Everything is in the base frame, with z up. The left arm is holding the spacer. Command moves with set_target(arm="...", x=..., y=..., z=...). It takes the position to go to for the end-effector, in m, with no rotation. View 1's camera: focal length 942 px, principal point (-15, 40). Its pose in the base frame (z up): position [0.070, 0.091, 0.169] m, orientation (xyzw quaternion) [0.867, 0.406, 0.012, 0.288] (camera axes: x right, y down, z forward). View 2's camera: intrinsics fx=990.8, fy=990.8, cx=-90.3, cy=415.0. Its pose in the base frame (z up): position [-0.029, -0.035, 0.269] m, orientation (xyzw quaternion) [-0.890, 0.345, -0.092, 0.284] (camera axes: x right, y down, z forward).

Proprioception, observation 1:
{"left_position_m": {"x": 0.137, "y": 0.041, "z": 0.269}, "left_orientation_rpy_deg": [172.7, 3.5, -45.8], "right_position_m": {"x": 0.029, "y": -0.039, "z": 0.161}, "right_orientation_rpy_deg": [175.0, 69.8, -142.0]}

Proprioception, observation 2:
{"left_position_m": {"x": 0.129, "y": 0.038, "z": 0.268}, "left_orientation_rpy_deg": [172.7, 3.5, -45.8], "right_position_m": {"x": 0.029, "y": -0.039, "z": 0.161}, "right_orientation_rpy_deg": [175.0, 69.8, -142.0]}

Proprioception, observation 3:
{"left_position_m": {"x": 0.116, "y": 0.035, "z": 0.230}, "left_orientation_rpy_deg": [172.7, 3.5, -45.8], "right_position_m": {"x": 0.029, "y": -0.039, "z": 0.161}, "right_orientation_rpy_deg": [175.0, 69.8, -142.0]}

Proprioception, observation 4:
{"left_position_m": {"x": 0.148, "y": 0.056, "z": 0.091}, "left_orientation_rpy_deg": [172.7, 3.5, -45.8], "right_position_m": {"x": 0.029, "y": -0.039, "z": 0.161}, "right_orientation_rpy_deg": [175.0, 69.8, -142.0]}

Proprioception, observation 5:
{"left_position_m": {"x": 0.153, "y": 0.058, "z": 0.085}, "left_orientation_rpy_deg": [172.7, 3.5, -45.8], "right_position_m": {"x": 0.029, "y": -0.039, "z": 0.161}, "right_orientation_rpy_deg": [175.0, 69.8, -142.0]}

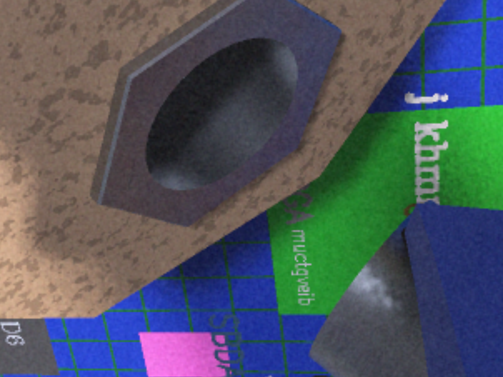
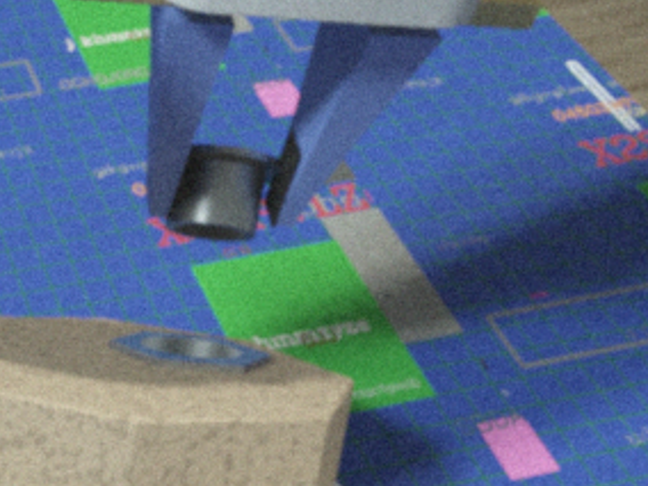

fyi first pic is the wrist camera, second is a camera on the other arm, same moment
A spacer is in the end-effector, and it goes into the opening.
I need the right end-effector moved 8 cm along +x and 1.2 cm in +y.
set_target(arm="right", x=0.109, y=-0.027, z=0.161)

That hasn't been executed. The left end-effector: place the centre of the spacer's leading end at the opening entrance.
set_target(arm="left", x=0.140, y=0.047, z=0.059)
